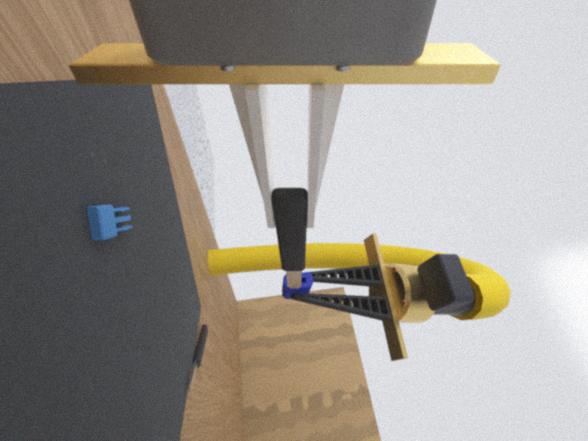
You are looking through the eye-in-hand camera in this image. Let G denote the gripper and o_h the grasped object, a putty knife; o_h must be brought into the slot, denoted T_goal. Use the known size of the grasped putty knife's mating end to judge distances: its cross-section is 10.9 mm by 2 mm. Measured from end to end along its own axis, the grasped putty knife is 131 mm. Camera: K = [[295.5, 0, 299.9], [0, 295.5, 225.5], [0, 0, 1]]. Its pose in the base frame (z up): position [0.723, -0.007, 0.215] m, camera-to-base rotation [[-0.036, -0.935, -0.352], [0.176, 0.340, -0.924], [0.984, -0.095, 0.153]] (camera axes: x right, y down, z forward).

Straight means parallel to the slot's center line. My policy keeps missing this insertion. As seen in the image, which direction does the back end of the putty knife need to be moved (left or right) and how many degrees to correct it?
Right, 5 degrees
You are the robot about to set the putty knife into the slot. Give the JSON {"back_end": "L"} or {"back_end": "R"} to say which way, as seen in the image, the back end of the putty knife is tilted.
{"back_end": "L"}
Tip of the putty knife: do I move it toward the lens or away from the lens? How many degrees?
Toward the lens, 2°
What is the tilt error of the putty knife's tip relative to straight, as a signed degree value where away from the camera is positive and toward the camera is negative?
+2°
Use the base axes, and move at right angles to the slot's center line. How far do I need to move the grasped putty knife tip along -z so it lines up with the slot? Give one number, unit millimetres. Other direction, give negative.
-4.2
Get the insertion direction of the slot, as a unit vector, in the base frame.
[-0.77, -0.64, -0.01]
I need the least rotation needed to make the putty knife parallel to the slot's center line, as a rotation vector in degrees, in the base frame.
[4, -4, 0]
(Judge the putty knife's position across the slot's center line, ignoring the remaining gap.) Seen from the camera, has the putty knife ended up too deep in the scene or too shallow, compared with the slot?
Too shallow
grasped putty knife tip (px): (294, 287)
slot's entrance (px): (298, 280)
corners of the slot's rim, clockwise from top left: (290, 278), (305, 277), (306, 282), (290, 283)
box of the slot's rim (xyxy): [290, 277, 306, 283]
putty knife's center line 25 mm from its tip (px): (294, 277)
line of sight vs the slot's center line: 20 deg
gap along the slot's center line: 1.5 mm
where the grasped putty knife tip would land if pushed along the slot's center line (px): (294, 288)
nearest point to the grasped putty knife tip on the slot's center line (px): (298, 279)
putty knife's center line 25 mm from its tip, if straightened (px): (297, 277)
